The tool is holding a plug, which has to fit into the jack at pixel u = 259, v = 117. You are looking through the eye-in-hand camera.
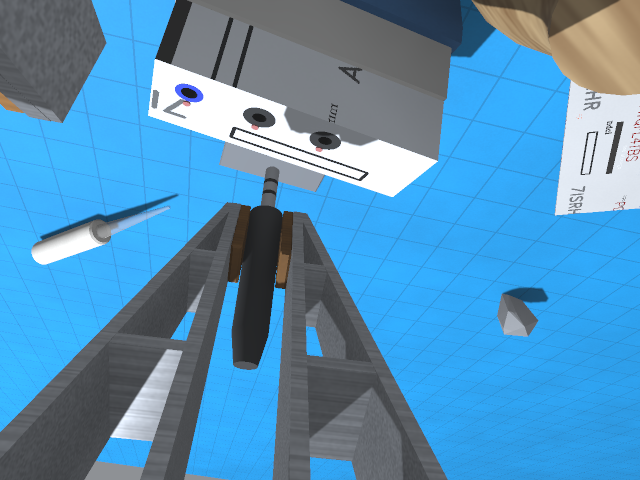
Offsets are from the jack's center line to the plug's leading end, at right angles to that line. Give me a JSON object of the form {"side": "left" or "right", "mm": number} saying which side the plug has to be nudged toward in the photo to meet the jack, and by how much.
{"side": "left", "mm": 6.5}

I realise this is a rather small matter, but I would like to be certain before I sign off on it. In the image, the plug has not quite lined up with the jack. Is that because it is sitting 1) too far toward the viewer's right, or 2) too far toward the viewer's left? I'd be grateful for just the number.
1

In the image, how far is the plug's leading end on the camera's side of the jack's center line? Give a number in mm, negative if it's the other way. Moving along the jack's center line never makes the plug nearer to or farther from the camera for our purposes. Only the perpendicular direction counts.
-2.0

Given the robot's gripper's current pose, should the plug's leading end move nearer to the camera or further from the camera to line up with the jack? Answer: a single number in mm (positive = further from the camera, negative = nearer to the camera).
-2.0

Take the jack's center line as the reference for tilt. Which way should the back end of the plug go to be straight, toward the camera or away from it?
Away from the camera, by 10°.

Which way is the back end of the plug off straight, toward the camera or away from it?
Toward the camera, by 10°.

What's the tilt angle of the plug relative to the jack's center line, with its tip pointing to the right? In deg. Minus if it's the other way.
-4
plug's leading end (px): (272, 169)
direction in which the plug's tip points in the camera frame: [0.07, -0.84, 0.53]
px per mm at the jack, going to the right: 3.9
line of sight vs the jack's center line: 57°
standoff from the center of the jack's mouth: 12.6 mm
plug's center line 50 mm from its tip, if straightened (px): (227, 365)
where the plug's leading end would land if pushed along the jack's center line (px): (282, 128)
